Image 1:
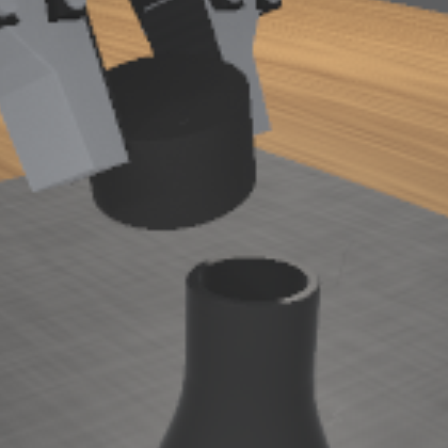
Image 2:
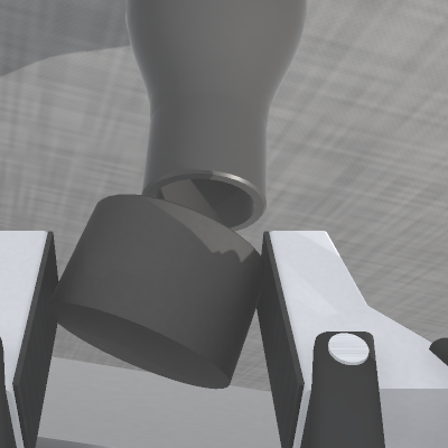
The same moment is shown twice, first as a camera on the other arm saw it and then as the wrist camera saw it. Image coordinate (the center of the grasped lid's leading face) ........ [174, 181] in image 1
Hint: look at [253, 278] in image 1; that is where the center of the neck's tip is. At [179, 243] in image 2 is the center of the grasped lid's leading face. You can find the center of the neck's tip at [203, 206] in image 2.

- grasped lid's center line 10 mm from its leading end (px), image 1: [167, 134]
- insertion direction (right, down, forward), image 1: [0.00, 0.90, 0.43]
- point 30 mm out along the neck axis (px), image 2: [193, 357]
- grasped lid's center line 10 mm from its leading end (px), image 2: [156, 298]
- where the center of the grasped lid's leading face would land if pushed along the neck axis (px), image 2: [186, 161]
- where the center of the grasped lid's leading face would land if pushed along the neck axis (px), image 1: [173, 264]

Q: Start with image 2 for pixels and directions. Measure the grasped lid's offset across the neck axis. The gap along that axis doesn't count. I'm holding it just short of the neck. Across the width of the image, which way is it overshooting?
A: To the left.

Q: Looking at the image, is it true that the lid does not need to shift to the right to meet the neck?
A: No

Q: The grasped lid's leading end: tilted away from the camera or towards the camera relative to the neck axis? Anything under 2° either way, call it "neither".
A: towards

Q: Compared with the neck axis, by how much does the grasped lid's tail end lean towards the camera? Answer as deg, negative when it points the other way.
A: -4

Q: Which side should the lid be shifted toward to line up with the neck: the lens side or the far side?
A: the far side

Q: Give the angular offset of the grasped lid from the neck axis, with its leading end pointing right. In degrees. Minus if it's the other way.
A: 17
